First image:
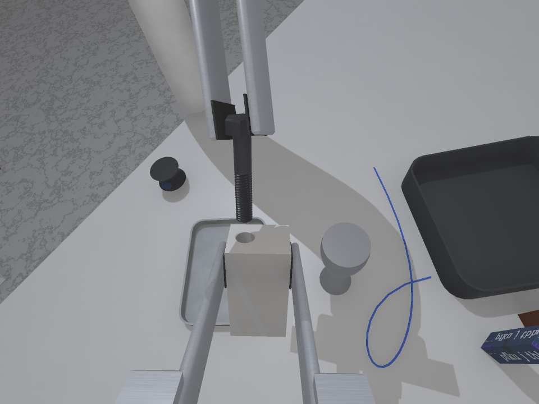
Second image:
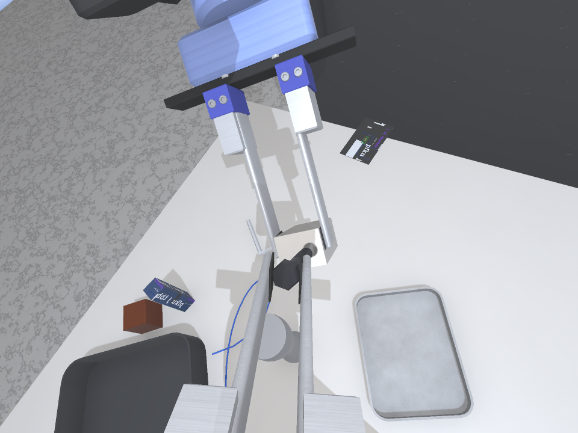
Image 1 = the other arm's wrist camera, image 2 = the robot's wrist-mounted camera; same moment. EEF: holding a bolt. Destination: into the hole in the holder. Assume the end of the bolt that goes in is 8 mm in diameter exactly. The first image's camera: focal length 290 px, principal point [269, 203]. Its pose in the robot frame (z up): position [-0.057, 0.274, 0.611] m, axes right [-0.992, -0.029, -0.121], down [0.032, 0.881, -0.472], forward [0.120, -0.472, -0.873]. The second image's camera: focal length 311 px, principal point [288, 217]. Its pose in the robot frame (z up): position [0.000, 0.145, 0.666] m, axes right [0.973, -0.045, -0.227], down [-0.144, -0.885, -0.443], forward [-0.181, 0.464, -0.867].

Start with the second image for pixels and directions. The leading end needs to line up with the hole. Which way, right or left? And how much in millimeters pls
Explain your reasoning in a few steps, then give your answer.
Leading end at [306, 253], hole at [310, 250]
Gap along the axis ≈ 11.0 mm
Pushed straight in, it lands at [310, 249]
Its miss has a component of 0.1 px right
Scale that way ≈ 1.5 px/mm
Offset = 0.1 / 1.5 = 0.1 mm
Answer: left, 0.1 mm
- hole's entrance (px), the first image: [245, 236]
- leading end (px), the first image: [244, 218]
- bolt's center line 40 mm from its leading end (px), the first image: [242, 137]
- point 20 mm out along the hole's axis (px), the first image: [244, 202]
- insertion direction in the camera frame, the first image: [-0.02, 0.87, 0.49]
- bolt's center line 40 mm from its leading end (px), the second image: [289, 271]
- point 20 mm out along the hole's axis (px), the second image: [303, 257]
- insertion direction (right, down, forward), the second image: [0.27, -0.12, 0.96]
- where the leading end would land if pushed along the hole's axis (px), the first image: [245, 237]

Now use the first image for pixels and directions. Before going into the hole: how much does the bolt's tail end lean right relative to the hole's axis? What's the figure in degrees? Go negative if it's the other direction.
0
